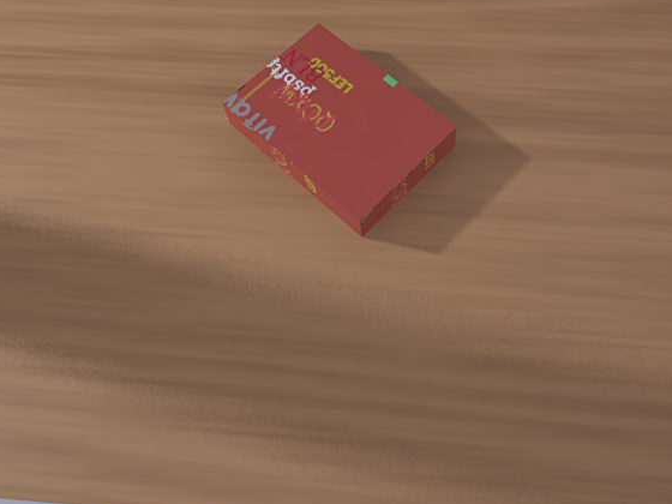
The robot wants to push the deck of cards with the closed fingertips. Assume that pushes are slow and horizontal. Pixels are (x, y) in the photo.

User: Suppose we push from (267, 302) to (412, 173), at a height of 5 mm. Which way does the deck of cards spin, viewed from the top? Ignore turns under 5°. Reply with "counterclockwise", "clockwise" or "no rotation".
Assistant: counterclockwise
